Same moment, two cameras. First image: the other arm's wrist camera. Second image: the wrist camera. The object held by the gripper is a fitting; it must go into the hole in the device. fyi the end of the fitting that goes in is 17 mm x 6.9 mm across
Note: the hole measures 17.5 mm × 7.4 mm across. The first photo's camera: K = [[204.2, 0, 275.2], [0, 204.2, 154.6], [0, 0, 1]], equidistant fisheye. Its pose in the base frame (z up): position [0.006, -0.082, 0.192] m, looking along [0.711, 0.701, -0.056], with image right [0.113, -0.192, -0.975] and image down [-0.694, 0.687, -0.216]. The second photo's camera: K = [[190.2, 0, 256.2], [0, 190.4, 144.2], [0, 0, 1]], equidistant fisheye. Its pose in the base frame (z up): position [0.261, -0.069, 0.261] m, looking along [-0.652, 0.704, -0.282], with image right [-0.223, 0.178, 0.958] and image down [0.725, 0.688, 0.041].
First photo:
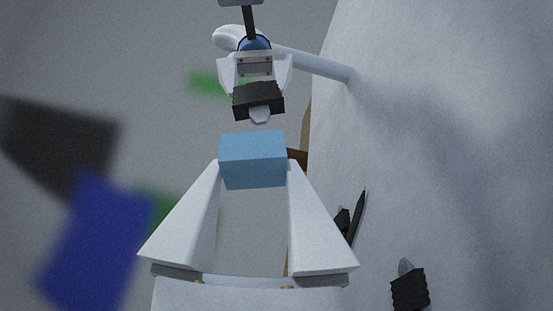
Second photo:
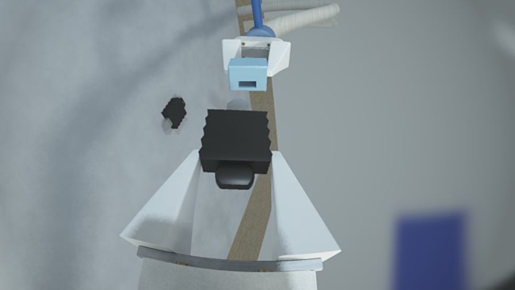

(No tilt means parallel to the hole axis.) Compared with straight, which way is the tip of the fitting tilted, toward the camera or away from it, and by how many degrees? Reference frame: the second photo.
Toward the camera, 4°
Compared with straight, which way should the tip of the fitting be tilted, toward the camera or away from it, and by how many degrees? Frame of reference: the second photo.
Away from the camera, 4°
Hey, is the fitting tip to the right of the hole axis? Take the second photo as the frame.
No
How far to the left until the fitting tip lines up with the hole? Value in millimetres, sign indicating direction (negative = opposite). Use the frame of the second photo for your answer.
-6
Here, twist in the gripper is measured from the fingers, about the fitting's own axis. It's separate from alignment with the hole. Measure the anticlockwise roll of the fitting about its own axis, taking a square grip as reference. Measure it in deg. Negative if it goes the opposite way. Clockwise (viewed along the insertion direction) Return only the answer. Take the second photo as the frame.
-5
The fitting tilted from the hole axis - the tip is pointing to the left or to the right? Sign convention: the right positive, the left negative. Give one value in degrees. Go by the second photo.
-4
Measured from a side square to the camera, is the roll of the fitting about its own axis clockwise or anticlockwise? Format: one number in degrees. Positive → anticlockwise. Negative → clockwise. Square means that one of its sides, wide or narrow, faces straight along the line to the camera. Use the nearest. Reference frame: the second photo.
0
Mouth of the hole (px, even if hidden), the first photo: [254, 151]
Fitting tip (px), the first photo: [261, 123]
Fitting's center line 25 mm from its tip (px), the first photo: [258, 108]
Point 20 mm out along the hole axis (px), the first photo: [253, 132]
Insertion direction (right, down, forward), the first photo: [0.10, 0.72, -0.68]
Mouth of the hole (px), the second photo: [247, 84]
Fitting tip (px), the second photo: [238, 100]
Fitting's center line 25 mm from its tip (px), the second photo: [237, 120]
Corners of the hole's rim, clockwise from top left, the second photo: [238, 81], [256, 81], [256, 87], [238, 87]
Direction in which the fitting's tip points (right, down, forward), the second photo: [-0.04, -0.77, 0.64]
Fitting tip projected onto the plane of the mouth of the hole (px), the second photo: [240, 83]
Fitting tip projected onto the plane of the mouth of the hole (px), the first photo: [263, 150]
